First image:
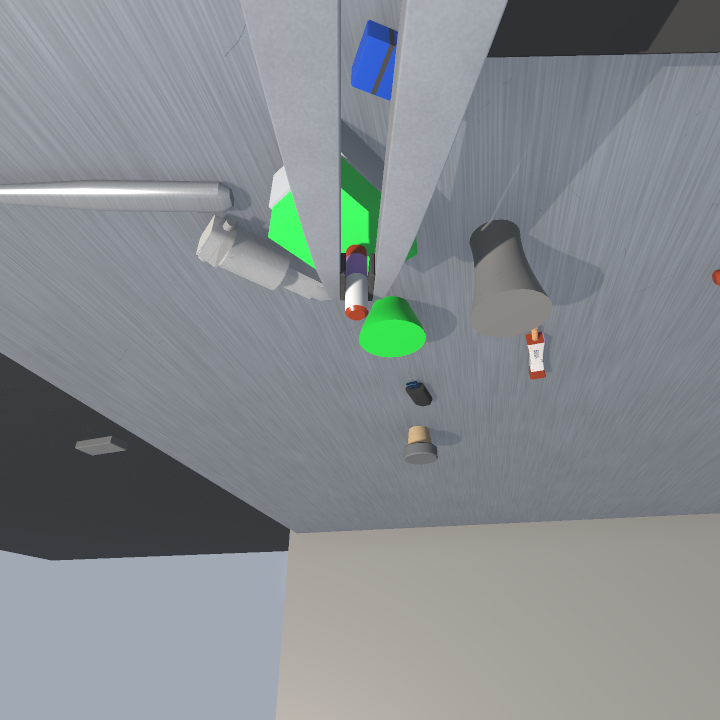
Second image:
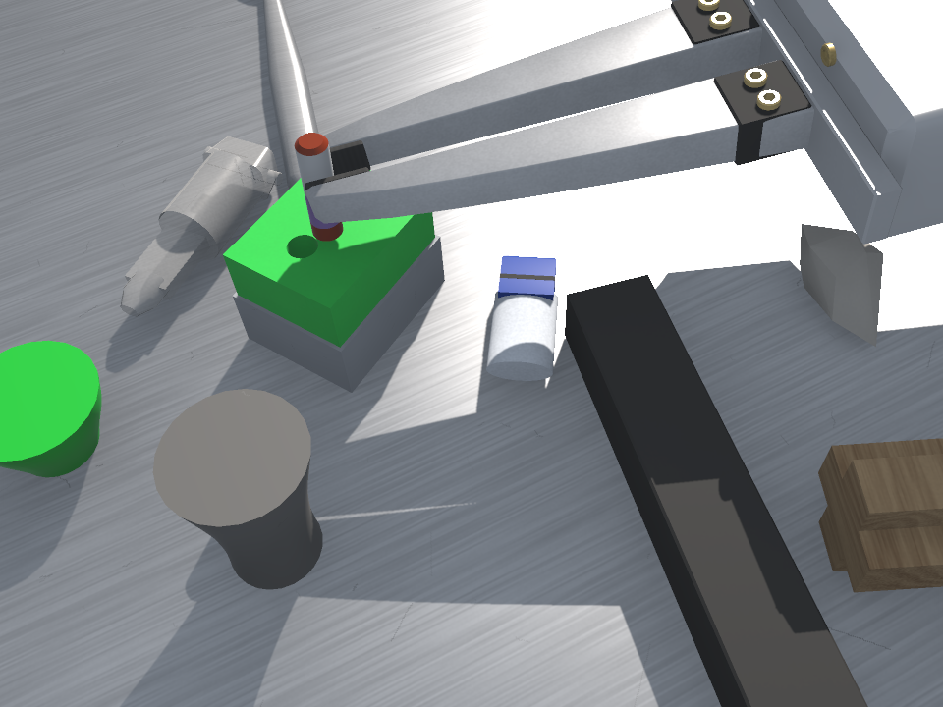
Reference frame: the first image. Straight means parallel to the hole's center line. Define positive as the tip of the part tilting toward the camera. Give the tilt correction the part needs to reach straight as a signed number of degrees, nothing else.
1.8

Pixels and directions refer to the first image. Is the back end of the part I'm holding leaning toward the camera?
Yes.

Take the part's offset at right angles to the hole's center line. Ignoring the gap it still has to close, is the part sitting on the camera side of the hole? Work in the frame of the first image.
Yes

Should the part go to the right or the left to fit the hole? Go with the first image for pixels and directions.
It should go to the right.

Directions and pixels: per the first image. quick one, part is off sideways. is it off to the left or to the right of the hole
to the left

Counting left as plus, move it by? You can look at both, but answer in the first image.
-1.0 mm
